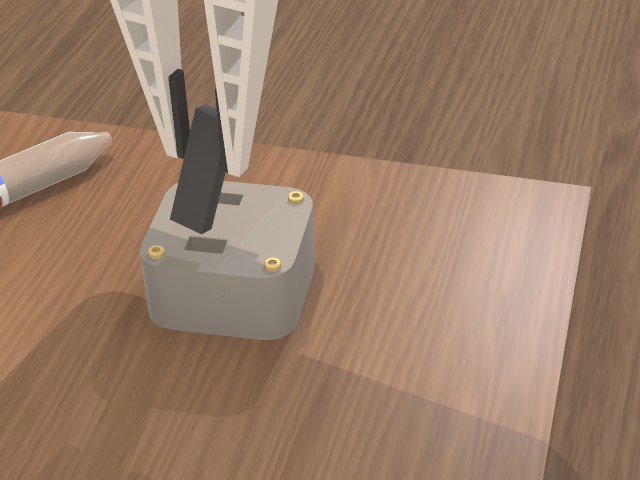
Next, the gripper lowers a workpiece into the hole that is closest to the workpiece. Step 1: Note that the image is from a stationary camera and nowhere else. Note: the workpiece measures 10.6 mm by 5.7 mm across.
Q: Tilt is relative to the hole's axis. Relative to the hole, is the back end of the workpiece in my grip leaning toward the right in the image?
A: Yes

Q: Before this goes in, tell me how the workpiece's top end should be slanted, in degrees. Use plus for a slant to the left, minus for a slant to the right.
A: +18°

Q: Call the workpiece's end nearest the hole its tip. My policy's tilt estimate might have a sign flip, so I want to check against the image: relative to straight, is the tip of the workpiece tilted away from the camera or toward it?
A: The tip is tilted toward the camera.

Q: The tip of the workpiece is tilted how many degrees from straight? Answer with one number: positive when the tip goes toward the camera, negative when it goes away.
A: +11°

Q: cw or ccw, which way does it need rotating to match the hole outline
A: ccw

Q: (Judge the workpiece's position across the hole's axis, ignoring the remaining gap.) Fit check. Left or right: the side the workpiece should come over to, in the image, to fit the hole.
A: Right
